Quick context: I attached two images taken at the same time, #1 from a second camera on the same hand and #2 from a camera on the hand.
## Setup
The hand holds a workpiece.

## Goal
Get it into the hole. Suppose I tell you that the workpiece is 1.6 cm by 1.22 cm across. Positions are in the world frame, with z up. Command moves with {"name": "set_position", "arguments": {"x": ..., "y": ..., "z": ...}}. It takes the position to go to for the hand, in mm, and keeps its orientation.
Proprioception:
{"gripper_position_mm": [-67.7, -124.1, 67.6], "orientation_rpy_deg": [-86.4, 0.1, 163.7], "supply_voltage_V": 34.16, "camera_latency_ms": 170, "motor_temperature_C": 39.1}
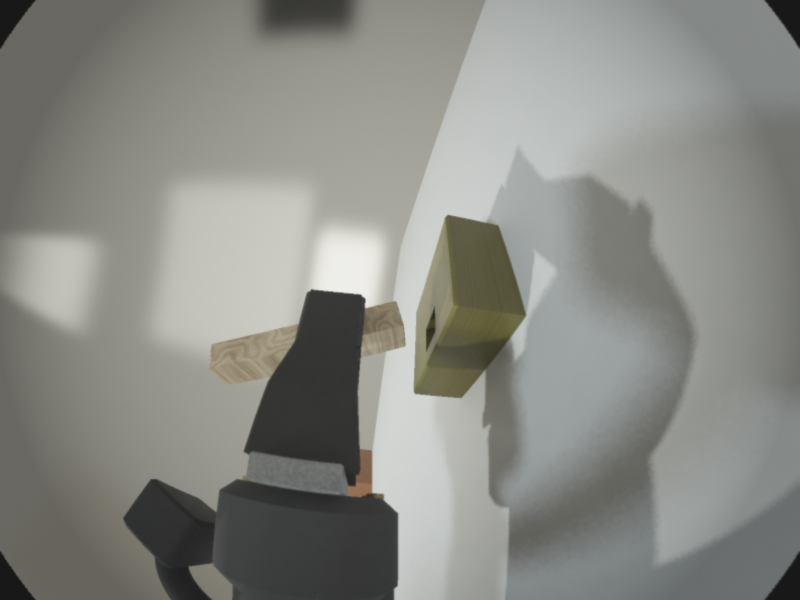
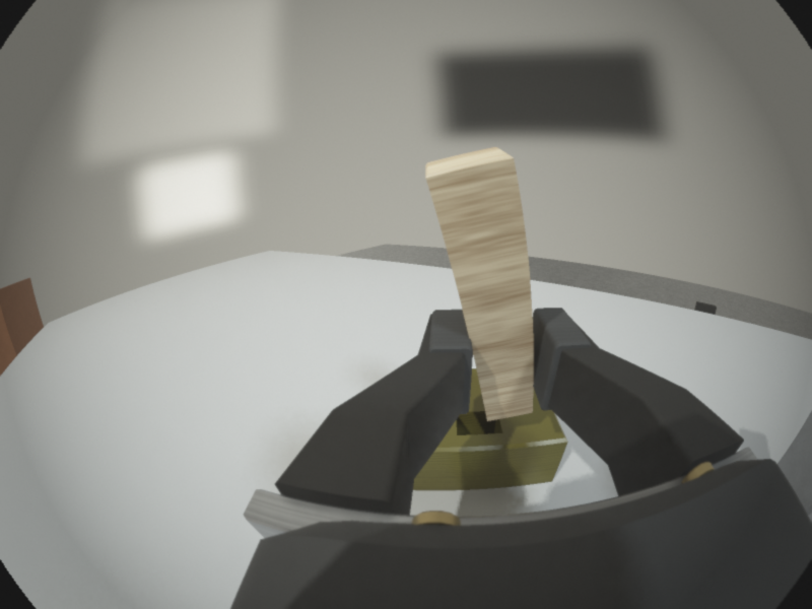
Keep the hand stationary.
{"name": "set_position", "arguments": {"x": -67.7, "y": -124.1, "z": 67.6}}
